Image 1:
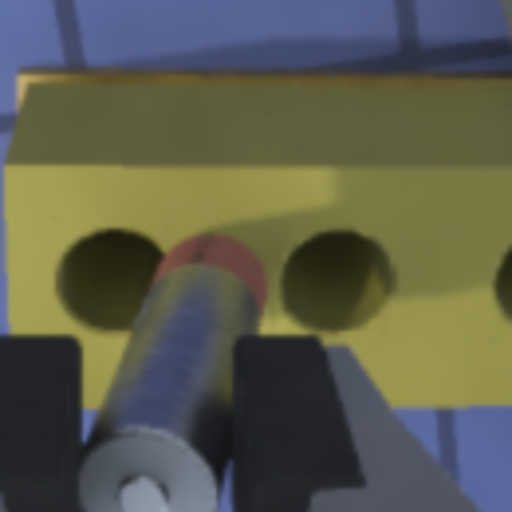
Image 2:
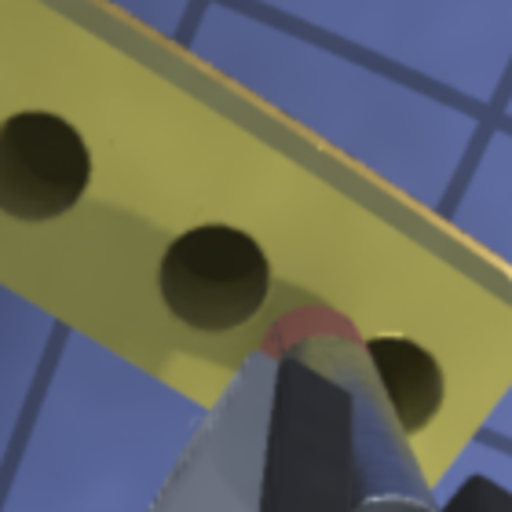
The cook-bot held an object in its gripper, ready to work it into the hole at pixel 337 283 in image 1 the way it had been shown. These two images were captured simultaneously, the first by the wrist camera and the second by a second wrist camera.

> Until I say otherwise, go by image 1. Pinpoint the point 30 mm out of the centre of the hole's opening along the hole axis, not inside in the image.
(367, 402)
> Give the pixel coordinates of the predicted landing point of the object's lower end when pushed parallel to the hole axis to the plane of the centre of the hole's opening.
(212, 277)
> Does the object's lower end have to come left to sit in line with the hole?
no
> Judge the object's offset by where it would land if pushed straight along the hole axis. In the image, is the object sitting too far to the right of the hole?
No
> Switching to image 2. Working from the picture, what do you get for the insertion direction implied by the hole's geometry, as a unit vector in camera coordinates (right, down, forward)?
[-0.07, -0.40, 0.92]
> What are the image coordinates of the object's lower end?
(311, 352)
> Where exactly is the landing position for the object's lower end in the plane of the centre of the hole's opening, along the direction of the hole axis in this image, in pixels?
(310, 347)
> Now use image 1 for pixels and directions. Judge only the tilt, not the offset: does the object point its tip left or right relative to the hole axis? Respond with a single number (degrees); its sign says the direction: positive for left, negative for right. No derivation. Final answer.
-8.8
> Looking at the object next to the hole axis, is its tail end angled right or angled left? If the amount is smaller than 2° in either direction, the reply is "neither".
left
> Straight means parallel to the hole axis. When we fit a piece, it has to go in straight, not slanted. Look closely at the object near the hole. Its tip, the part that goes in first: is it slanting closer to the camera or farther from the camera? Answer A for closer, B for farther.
B
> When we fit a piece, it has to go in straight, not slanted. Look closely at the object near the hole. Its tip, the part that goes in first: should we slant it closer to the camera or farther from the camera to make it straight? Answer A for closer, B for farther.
A
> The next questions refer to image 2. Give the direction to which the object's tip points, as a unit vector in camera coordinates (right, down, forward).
[-0.19, -0.50, 0.85]
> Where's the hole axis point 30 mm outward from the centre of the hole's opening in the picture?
(204, 346)
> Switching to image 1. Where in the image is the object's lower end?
(212, 284)
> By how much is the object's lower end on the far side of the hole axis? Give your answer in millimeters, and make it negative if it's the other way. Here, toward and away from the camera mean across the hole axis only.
-4.0
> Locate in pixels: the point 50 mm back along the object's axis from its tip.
(144, 493)
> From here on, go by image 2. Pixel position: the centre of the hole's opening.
(214, 279)
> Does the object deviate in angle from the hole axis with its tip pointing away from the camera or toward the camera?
toward
